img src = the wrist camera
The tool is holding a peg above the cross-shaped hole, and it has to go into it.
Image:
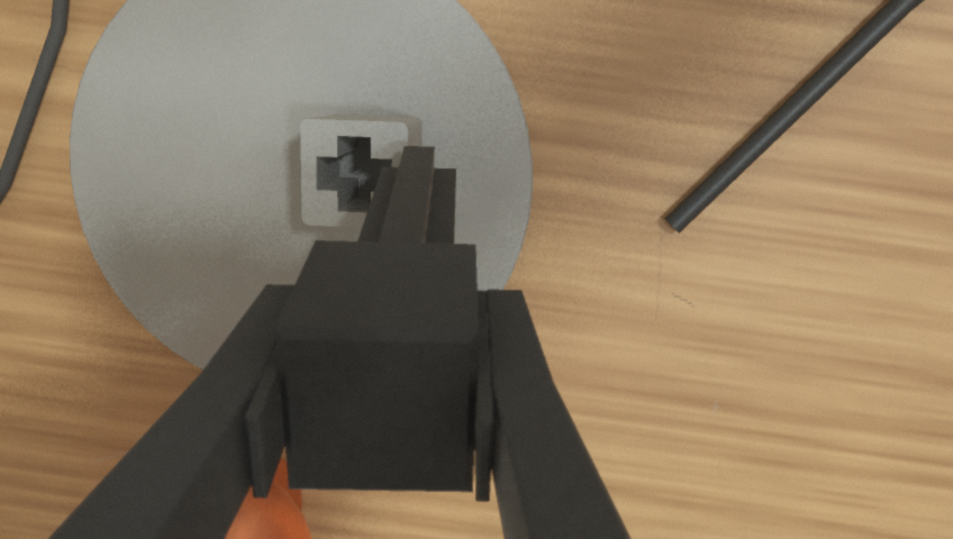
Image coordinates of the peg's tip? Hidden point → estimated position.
[419, 182]
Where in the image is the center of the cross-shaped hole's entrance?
[354, 174]
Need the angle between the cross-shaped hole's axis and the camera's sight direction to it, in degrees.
13 degrees
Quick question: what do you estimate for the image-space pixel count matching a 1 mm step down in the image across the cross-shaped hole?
4.4
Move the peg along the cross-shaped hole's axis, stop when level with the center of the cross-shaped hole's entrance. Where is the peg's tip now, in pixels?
[422, 178]
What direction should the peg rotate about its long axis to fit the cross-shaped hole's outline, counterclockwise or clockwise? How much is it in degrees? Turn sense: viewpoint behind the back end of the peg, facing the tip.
0 degrees
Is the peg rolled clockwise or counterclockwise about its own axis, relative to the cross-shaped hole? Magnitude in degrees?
0 degrees
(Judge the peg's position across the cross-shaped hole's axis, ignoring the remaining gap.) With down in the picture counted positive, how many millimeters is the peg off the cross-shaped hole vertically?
1 mm
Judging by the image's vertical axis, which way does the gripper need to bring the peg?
Up
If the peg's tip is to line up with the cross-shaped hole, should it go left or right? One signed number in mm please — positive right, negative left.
-16
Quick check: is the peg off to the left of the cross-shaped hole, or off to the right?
It's off to the right.
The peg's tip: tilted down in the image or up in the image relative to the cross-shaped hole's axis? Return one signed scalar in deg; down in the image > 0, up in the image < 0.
-11
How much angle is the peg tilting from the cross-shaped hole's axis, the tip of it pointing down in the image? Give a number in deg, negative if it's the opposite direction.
-11
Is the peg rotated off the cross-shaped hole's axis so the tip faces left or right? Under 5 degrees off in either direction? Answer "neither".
neither
